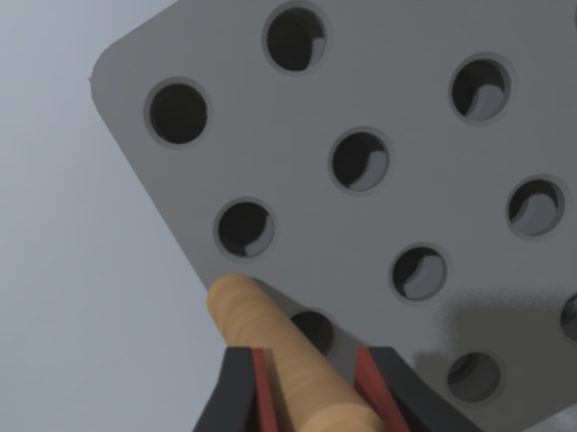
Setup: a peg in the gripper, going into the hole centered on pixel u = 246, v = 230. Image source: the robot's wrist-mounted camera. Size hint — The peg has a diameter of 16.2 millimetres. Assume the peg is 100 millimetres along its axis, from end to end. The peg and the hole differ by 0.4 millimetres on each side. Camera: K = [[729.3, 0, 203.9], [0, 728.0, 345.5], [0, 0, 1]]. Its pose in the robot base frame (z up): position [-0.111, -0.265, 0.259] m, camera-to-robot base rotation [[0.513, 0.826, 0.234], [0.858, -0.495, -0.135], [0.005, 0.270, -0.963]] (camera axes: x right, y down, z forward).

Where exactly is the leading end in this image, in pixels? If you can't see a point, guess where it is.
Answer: (232,298)
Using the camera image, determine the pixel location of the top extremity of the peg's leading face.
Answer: (233,278)
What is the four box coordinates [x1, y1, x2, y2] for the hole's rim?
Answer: [218, 202, 274, 258]
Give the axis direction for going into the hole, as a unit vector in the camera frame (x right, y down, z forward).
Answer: [0.00, -0.27, 0.96]
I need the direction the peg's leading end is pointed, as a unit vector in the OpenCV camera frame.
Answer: [-0.15, -0.31, 0.94]
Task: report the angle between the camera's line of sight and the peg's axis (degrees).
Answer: 18
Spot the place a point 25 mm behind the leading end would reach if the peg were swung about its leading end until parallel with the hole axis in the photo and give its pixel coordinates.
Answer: (236,318)
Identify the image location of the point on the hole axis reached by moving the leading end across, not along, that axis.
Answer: (248,235)
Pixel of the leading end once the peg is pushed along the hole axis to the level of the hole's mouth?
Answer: (231,291)
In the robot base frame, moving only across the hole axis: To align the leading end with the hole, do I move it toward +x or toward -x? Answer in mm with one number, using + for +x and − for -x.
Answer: -13.7
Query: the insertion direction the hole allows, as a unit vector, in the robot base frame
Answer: [0.00, 0.00, -1.00]
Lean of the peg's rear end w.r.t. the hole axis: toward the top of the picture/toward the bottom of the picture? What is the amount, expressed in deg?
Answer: 3° down
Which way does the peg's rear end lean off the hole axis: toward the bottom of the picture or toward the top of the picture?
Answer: down
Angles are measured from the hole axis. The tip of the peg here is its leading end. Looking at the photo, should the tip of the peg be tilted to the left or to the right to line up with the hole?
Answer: To the right.
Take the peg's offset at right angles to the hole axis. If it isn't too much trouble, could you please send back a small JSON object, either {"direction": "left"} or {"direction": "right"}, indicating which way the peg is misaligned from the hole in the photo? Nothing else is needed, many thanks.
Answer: {"direction": "left"}
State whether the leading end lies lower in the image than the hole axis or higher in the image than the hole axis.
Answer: lower
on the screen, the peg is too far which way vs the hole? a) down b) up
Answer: a
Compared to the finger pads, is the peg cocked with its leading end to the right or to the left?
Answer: left
